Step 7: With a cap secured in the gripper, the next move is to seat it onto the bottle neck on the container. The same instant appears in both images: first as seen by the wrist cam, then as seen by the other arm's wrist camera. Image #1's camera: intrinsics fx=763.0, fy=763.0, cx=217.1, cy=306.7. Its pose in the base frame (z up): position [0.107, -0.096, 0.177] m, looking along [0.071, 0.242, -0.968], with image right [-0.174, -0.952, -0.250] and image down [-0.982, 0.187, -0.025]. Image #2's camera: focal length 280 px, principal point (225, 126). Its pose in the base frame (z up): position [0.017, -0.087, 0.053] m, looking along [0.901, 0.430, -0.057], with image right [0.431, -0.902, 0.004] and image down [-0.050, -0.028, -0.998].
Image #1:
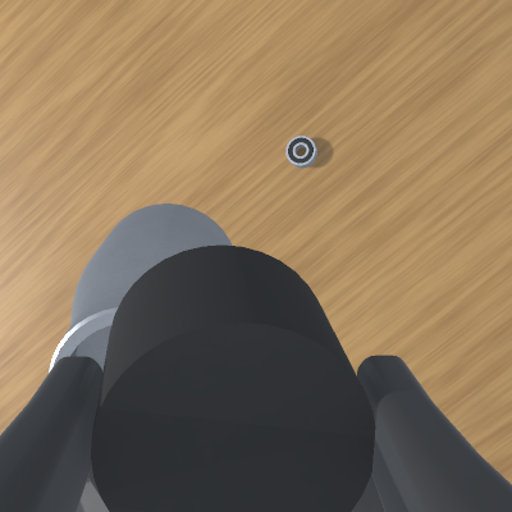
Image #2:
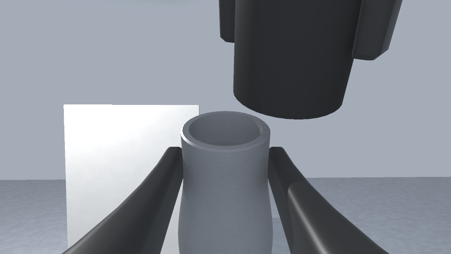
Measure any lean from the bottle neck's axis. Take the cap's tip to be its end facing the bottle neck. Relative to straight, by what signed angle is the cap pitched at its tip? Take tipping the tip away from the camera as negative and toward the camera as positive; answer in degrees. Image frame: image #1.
+3.8°
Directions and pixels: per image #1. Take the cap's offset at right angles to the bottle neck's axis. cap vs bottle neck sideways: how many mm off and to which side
13.1 mm, right
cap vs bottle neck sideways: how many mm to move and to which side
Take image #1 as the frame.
13.1 mm, left
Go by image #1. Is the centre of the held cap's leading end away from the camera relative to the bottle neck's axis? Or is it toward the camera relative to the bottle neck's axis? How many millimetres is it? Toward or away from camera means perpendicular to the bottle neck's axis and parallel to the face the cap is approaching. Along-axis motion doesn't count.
toward, 15.2 mm
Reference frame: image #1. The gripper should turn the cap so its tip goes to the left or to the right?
So the tip goes to the right.
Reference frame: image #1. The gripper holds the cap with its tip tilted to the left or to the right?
The tip is tilted to the left.
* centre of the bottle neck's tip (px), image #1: (133, 389)
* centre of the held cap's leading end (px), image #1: (219, 349)
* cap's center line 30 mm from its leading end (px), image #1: (234, 452)
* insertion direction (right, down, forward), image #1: [0.01, -0.29, 0.96]
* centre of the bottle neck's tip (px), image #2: (225, 127)
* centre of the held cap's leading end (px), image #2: (286, 92)
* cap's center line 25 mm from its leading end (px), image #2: (297, 11)
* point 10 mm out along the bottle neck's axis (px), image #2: (225, 100)
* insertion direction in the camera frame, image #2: [0.00, 0.90, 0.44]
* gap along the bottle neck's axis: 12.8 mm
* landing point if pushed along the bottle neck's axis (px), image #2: (282, 127)
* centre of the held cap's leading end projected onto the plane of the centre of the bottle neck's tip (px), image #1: (220, 324)
